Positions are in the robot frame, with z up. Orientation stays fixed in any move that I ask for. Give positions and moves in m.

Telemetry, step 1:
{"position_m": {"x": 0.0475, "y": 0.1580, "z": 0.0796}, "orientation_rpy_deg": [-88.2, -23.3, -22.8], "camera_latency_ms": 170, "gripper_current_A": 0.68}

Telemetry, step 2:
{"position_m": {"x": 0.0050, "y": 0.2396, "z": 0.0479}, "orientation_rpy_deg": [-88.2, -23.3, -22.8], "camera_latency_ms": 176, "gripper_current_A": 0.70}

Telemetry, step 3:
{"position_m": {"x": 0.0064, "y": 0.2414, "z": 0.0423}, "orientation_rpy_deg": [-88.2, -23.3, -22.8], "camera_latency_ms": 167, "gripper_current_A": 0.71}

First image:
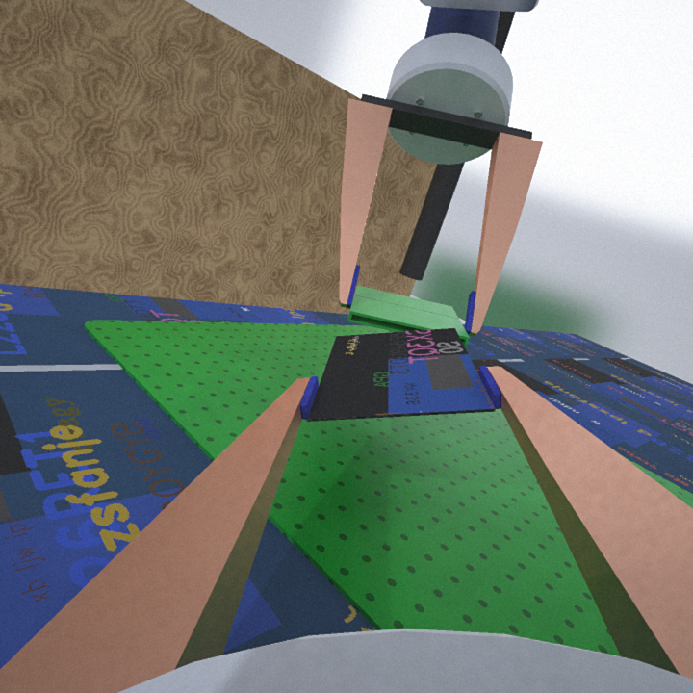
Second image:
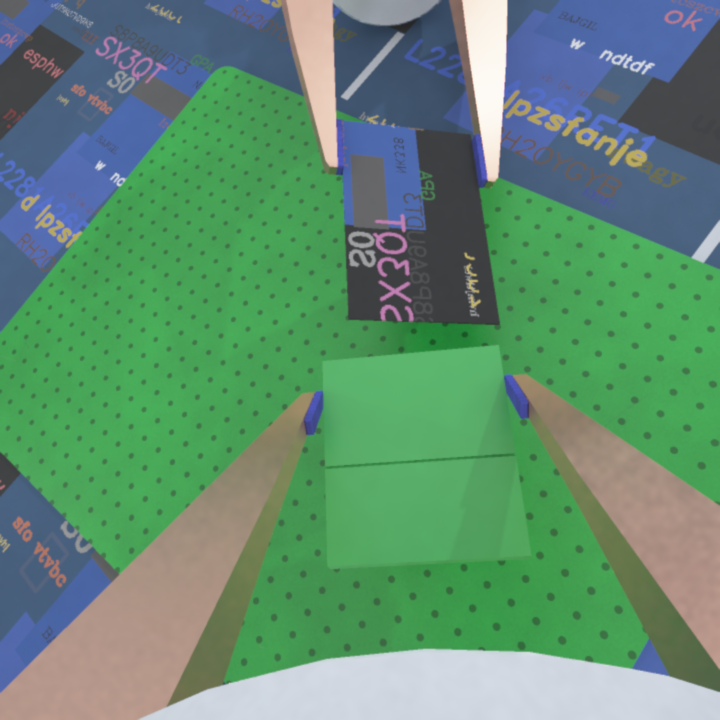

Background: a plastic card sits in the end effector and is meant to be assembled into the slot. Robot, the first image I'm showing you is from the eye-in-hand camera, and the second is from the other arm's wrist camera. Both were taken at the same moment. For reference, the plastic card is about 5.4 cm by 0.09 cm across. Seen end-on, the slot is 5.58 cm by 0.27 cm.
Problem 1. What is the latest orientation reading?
[-88.2, -23.3, -22.8]

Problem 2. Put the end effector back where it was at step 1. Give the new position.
{"x": 0.0475, "y": 0.1580, "z": 0.0796}
